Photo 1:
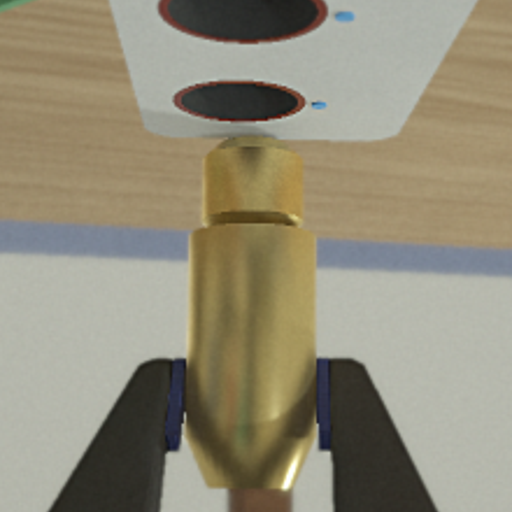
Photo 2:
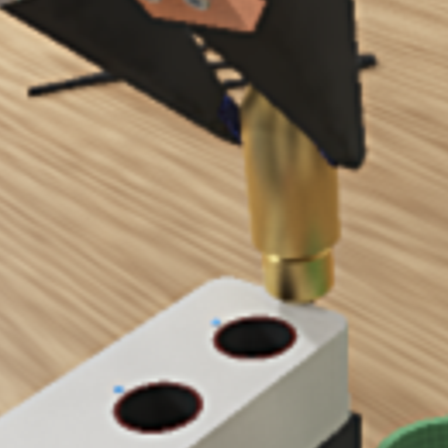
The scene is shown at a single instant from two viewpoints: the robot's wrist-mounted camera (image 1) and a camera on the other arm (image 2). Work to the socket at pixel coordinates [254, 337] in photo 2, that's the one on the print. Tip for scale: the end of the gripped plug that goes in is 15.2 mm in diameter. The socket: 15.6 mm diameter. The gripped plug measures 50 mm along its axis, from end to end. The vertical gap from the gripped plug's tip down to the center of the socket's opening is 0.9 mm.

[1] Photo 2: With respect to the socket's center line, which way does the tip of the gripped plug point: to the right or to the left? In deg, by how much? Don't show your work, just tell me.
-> right, 1°

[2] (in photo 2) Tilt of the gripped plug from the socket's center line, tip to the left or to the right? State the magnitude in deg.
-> right, 1°

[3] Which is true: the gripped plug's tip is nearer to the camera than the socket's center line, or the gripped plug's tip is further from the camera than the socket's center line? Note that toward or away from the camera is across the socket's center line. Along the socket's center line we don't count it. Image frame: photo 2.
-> further

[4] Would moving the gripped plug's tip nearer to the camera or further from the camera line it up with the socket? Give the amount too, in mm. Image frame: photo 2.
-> nearer, 16.0 mm

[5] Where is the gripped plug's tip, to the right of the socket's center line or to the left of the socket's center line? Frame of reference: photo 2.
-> right

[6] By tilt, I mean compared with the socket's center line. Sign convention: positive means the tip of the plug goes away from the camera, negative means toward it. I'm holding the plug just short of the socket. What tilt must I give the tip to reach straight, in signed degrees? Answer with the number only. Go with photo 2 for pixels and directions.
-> -2

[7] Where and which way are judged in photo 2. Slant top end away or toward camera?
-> away

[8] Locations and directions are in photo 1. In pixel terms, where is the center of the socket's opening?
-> (239, 102)

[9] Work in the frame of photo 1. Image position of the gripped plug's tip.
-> (253, 147)

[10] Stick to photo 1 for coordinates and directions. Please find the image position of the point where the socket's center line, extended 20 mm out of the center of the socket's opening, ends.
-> (238, 250)

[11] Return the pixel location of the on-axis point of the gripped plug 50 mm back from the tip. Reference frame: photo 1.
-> (250, 486)

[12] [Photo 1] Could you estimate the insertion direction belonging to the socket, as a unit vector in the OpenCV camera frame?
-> [-0.01, -0.99, 0.17]

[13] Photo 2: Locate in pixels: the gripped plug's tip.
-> (299, 292)

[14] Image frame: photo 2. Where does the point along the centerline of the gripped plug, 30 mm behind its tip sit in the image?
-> (291, 166)

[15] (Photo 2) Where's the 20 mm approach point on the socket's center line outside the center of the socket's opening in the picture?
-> (248, 251)

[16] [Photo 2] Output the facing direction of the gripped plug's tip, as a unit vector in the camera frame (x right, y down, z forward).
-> [0.09, 0.80, 0.60]

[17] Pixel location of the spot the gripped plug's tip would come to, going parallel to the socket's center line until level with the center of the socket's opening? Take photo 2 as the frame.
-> (300, 296)

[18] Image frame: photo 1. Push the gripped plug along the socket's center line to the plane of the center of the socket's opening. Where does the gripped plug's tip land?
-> (253, 141)

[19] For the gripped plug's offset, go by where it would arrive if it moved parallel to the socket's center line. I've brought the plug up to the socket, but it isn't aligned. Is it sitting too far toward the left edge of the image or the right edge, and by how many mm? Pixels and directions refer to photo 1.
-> The right edge, 2.0 mm

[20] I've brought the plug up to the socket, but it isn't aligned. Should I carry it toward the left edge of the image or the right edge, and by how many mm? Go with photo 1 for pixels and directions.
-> The left edge, 2.0 mm

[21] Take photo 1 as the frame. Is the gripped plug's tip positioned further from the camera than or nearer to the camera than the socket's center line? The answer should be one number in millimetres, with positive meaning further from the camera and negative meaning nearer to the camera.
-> 18.8

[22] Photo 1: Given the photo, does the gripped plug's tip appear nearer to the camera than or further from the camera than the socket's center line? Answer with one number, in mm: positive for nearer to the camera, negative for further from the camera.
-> -18.8
